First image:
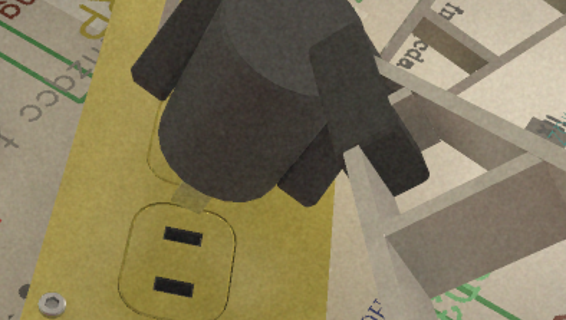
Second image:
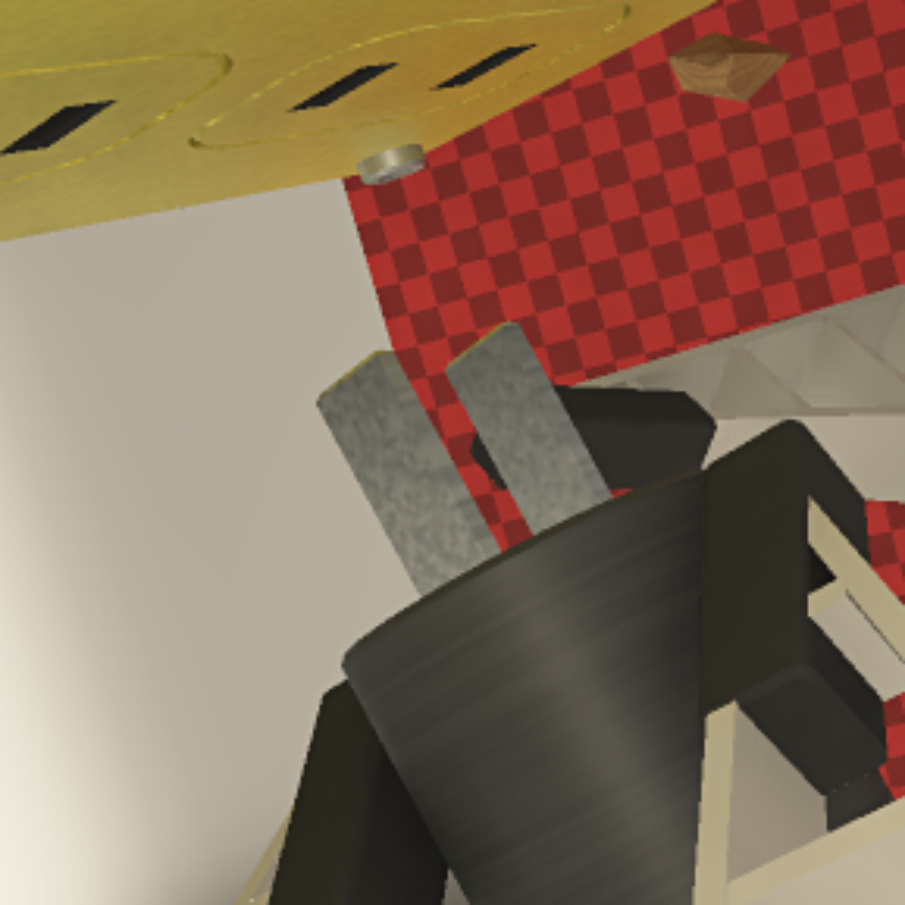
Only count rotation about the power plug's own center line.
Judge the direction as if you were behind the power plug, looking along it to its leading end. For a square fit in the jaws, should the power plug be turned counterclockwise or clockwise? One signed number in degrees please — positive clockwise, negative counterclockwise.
14
